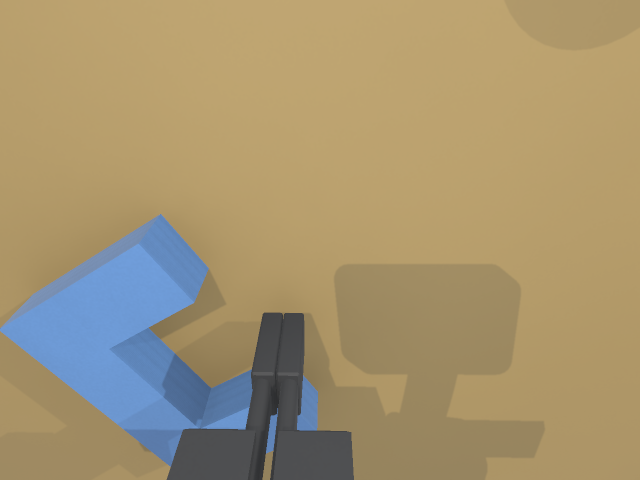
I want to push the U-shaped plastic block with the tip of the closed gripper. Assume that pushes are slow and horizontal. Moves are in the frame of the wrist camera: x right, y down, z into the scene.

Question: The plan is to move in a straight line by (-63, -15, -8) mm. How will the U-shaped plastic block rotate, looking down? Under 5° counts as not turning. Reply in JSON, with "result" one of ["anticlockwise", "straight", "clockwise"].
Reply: {"result": "anticlockwise"}

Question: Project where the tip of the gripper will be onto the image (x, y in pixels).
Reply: (34, 279)

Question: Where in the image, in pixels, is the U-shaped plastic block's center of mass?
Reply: (167, 369)

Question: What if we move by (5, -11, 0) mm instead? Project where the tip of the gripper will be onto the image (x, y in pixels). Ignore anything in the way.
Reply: (303, 291)

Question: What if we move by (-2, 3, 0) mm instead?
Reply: (277, 342)
